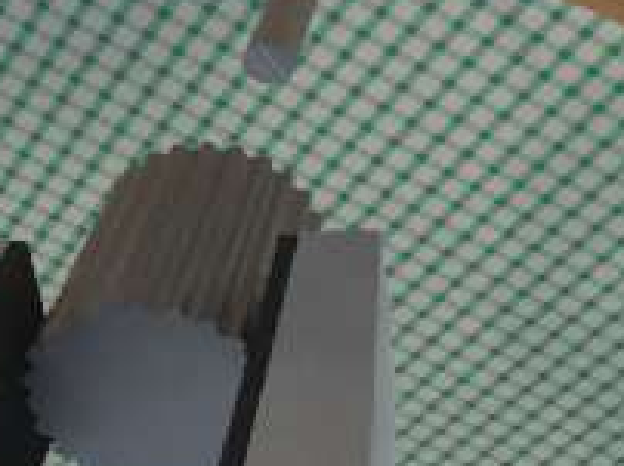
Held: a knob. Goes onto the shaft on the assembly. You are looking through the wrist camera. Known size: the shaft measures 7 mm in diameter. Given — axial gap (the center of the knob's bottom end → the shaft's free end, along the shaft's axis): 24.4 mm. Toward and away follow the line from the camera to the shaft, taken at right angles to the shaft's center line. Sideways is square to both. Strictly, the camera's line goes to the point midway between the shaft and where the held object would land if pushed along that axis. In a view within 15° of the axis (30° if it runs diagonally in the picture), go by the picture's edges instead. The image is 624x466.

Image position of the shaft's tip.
[268, 65]
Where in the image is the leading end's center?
[216, 230]
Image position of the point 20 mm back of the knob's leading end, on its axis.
[156, 392]
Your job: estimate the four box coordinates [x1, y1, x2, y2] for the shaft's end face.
[242, 44, 293, 84]
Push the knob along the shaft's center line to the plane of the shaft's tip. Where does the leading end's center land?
[272, 77]
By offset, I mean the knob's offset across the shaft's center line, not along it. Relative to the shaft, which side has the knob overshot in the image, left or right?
Right
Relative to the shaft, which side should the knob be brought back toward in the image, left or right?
Left
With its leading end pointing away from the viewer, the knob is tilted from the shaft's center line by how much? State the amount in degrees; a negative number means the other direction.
6
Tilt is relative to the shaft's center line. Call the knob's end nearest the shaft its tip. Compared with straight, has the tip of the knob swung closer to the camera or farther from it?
farther
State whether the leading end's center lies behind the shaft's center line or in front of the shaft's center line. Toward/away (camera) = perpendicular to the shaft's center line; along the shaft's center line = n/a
Behind
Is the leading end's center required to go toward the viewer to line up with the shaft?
Yes
